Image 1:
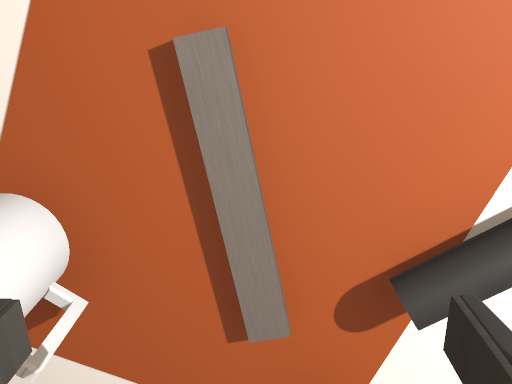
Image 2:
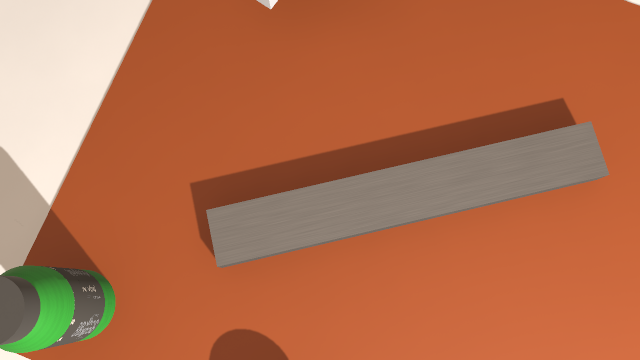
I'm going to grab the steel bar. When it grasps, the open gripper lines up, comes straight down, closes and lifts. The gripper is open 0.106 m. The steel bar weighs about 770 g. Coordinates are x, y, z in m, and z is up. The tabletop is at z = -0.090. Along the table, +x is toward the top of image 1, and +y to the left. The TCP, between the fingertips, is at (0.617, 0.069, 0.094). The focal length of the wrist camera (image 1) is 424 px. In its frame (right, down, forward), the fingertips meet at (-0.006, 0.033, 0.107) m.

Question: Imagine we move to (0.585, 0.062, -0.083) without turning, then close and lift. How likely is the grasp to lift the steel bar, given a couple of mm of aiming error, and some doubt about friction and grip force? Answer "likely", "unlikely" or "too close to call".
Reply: likely

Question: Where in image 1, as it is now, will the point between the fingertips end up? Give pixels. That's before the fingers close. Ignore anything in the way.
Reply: (264, 198)

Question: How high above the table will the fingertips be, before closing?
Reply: 0.007 m
